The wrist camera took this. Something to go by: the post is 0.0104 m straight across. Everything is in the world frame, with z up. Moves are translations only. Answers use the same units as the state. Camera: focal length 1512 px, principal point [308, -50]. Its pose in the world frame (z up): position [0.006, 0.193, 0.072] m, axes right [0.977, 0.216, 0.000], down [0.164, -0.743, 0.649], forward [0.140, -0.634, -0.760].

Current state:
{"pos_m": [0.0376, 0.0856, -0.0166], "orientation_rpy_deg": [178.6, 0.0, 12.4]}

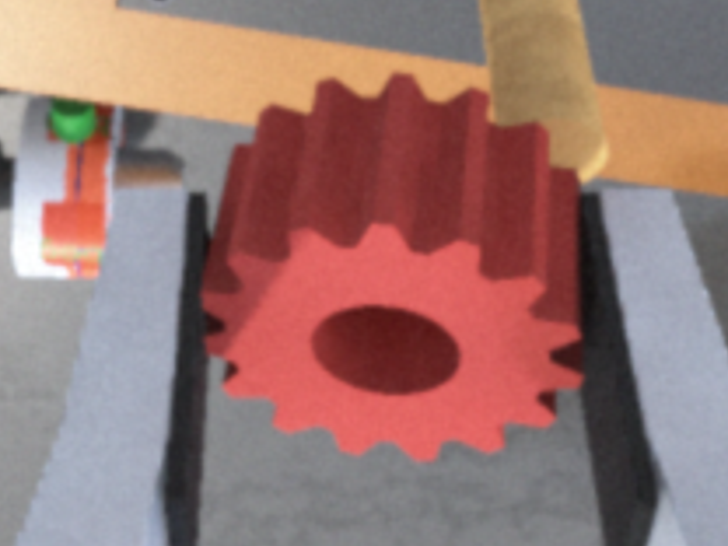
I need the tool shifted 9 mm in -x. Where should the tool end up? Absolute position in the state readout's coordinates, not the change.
[0.0286, 0.0856, -0.0166]

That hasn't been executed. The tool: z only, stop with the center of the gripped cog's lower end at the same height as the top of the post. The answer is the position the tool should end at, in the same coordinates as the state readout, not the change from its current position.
[0.0376, 0.0856, -0.0211]
